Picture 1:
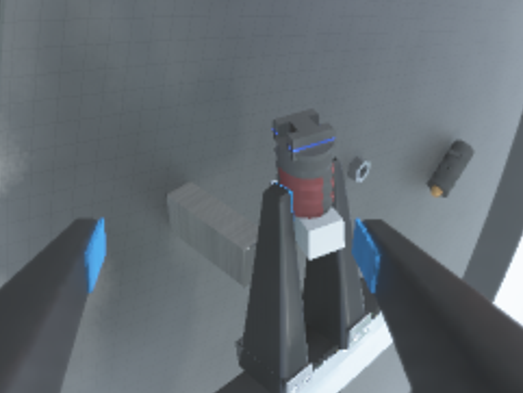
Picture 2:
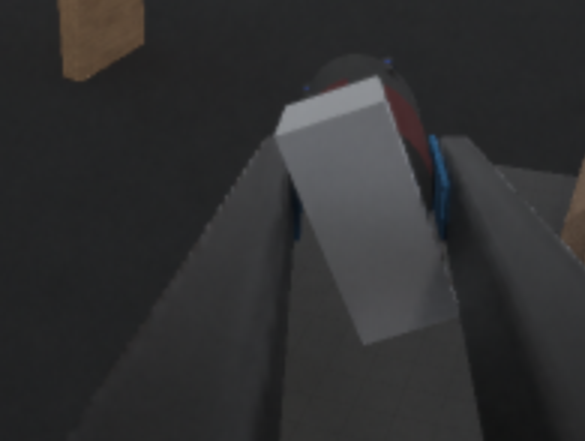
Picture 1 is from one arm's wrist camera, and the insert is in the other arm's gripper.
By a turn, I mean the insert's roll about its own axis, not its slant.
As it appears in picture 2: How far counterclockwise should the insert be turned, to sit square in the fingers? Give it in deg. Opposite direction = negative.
-20
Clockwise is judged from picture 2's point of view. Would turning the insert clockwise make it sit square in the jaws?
Yes
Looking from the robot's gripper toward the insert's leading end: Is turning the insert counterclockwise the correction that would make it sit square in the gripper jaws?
No
